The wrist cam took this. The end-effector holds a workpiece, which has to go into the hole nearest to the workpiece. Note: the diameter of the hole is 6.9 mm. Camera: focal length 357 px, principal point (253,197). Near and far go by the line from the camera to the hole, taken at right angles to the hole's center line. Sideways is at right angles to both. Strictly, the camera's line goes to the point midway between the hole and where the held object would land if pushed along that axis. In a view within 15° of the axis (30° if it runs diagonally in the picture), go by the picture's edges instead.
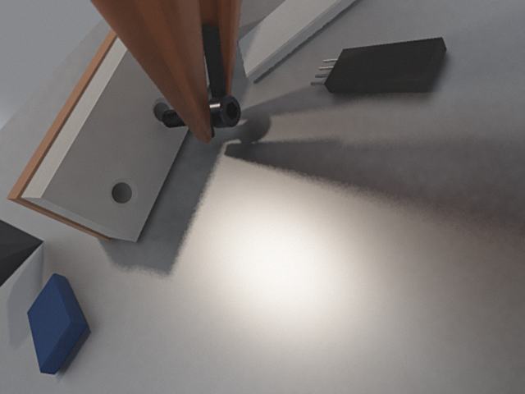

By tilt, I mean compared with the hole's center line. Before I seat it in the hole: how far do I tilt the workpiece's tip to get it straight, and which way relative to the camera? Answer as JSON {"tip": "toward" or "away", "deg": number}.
{"tip": "away", "deg": 4}

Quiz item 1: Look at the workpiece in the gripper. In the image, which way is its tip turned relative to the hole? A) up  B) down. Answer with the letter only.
A

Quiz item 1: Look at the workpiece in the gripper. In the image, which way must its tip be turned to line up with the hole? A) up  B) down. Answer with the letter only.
B

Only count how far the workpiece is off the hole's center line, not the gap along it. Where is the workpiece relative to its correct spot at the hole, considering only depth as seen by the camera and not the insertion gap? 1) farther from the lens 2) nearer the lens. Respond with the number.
2

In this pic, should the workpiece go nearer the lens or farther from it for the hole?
Farther

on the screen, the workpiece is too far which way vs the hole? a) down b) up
a

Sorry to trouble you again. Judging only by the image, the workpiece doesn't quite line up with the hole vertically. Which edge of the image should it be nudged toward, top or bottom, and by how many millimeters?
Top, 3 mm

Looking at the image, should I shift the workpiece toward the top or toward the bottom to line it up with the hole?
Shift it toward the top of the image.
